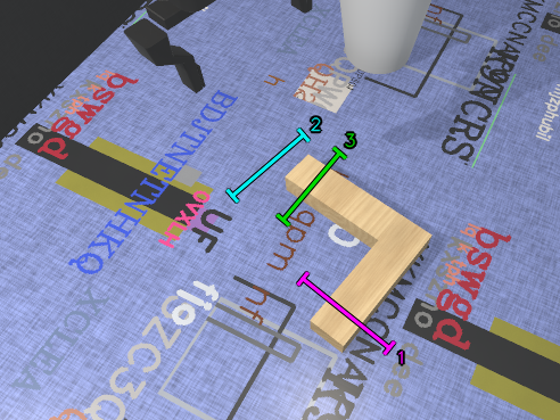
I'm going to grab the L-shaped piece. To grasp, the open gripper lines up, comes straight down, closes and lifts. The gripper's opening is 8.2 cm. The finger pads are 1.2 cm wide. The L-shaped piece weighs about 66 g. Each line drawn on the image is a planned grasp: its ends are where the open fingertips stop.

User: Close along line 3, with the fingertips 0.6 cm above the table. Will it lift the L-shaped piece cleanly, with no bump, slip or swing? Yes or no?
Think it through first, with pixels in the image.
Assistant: Open fingertips: [283, 219] and [339, 152]
Way in: clear.
The fingers overlap it by 1.2 cm from their tips.
Width at the pads: 3.0 cm
Once gripped, the pads press on it head-on.
Weight: about 66 g
Center of mass: [357, 243], 6.7 cm horizontally from the middle of where it's gripped
The pads can hold that.
Answer: Yes
